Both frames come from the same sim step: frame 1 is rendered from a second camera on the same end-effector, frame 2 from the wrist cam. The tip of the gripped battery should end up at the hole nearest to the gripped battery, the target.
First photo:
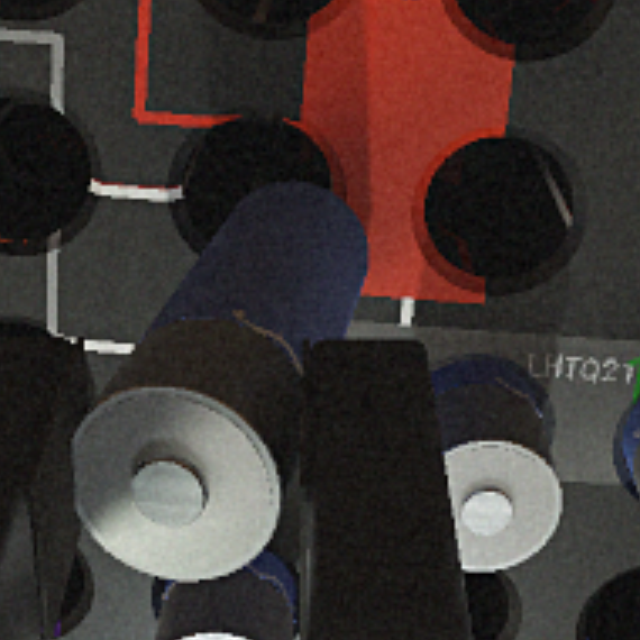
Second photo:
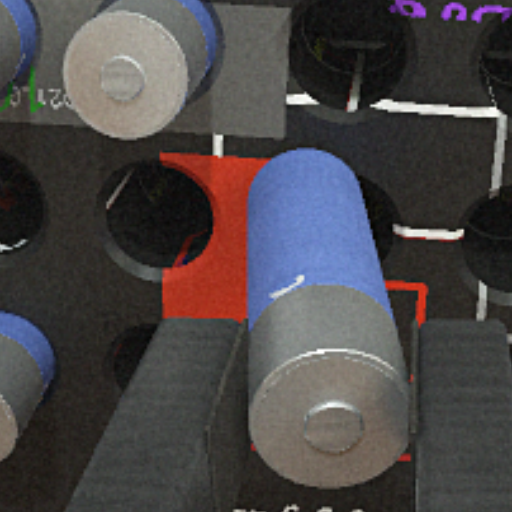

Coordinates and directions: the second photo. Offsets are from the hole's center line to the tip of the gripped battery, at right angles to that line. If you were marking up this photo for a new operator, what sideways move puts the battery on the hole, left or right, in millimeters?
Right, 7.0 mm

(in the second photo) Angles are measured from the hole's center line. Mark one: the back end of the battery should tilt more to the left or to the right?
left

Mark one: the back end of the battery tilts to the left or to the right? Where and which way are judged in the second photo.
right

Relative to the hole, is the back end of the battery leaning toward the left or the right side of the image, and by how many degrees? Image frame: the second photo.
Toward the right side, 8 degrees

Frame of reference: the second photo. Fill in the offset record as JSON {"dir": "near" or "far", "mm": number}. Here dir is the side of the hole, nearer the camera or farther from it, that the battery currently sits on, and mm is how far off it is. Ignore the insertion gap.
{"dir": "near", "mm": 6.4}

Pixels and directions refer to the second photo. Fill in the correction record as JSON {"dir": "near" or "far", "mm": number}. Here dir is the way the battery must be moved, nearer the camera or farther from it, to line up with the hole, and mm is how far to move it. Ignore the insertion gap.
{"dir": "far", "mm": 6.4}

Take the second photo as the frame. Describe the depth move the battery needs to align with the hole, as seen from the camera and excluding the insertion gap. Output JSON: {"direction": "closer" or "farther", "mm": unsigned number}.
{"direction": "farther", "mm": 6.4}
